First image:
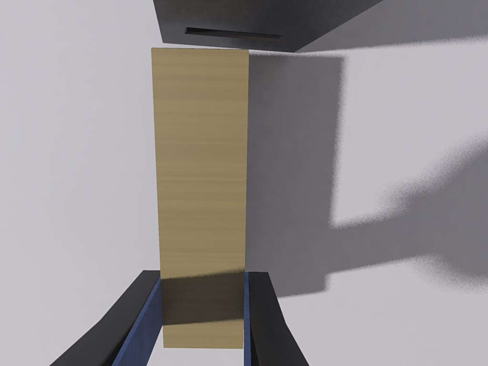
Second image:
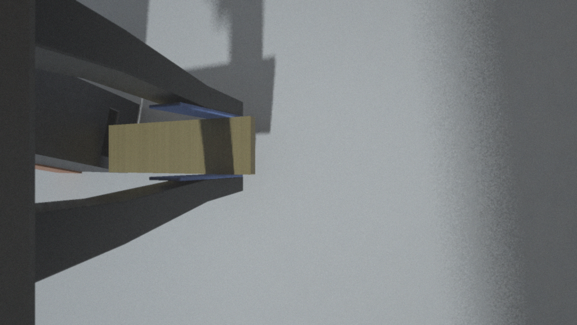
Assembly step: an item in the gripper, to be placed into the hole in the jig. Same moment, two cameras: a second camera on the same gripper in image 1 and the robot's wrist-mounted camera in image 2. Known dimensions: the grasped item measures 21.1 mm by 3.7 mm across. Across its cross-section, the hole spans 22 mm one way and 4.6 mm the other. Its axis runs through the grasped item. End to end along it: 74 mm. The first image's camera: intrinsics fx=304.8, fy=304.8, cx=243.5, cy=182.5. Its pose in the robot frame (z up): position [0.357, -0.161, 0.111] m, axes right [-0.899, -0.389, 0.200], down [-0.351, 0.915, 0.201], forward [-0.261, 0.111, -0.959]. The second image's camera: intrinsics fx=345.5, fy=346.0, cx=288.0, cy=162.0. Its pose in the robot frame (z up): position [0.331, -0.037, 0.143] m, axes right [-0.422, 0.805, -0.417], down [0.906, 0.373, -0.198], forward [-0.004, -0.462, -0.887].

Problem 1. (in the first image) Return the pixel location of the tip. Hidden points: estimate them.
(201, 50)
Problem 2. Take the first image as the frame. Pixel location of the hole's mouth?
(236, 34)
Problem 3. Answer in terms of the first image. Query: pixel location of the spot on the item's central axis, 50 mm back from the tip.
(203, 260)
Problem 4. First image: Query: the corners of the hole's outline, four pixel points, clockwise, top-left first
(187, 27), (286, 36), (280, 41), (186, 33)
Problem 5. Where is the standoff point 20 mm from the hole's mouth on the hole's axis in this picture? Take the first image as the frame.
(234, 125)
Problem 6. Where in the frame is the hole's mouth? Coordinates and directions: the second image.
(110, 132)
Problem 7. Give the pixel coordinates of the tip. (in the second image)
(112, 149)
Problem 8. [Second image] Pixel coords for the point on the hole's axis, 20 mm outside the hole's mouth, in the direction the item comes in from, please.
(141, 131)
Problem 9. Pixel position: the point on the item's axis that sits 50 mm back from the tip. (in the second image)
(199, 146)
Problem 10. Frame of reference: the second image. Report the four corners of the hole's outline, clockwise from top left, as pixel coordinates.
(110, 108), (118, 111), (110, 156), (101, 154)
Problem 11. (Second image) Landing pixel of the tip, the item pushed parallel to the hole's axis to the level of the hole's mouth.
(106, 149)
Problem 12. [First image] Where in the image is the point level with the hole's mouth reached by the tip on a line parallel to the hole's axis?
(201, 31)
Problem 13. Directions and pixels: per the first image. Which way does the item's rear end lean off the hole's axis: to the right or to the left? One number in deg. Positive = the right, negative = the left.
1
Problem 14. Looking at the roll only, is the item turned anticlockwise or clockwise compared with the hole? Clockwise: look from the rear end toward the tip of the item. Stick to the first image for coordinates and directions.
Anticlockwise
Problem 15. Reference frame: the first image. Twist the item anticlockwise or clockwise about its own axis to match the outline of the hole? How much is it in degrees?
Clockwise, 11°
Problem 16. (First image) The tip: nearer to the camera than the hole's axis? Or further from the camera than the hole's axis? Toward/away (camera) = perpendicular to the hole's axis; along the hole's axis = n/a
Nearer
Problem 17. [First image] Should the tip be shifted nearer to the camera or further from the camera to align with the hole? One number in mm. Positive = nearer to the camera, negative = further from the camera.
-1.4
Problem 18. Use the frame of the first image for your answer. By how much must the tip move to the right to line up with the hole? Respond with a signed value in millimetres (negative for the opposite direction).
7.8
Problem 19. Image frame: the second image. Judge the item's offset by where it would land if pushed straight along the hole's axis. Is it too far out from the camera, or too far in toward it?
Too far in toward the camera, 2.6 mm.
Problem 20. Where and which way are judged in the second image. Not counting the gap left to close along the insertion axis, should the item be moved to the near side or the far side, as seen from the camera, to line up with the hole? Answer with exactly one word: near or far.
far
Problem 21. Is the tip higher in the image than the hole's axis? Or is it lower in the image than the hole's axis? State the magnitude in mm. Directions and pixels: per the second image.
Lower, 7.5 mm
